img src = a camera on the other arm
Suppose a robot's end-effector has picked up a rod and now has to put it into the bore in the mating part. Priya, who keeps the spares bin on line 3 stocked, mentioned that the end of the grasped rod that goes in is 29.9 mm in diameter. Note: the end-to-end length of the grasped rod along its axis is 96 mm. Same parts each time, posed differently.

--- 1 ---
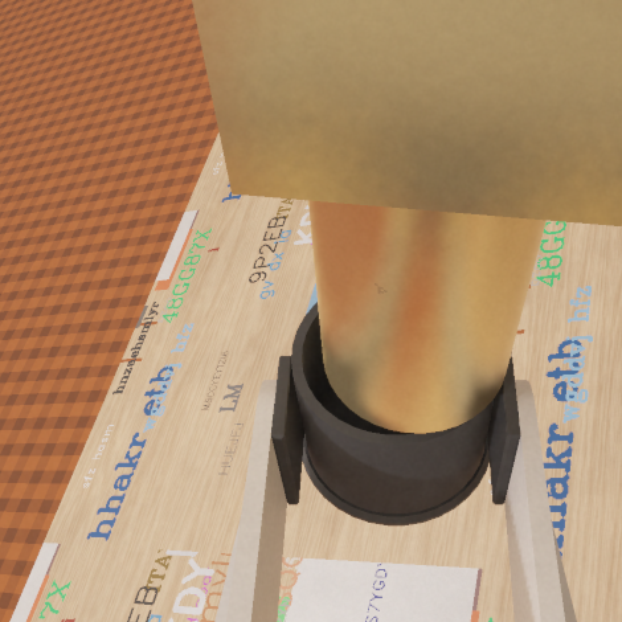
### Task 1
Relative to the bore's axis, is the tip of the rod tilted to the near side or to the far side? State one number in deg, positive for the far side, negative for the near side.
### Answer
+1
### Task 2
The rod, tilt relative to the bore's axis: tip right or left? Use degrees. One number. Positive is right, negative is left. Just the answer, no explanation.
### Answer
-2
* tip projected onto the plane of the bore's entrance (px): (414,358)
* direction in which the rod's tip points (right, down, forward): [-0.02, 0.53, 0.85]

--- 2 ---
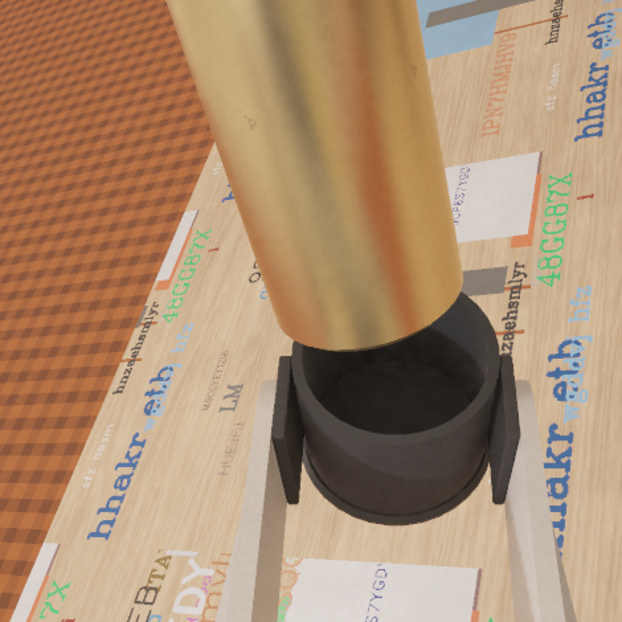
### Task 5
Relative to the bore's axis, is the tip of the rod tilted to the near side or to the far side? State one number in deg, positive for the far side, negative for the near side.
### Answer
-19
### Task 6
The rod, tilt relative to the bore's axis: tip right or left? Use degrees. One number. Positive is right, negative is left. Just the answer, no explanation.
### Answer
+10
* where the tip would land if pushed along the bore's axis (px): (372,335)
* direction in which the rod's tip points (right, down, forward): [0.19, 0.78, 0.60]
